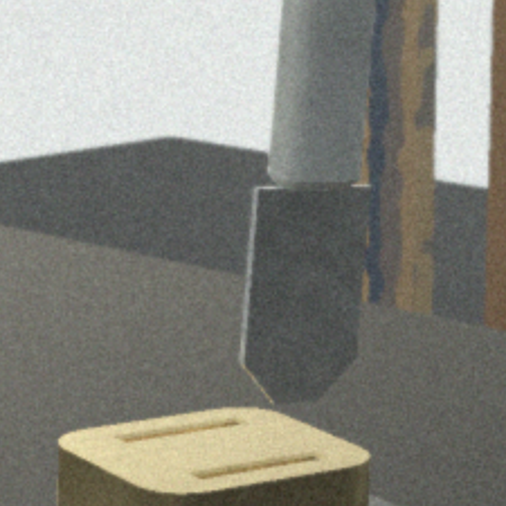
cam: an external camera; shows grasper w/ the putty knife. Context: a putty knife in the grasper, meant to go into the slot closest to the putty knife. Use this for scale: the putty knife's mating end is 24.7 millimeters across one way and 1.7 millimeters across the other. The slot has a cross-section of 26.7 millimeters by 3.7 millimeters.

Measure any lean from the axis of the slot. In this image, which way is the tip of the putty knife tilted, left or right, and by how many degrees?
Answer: Left, 4 degrees
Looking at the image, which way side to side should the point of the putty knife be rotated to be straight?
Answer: Right
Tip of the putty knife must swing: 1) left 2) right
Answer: 2
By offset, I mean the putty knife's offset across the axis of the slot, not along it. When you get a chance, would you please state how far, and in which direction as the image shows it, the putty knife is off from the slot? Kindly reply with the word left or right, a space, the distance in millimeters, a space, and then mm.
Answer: right 6.6 mm
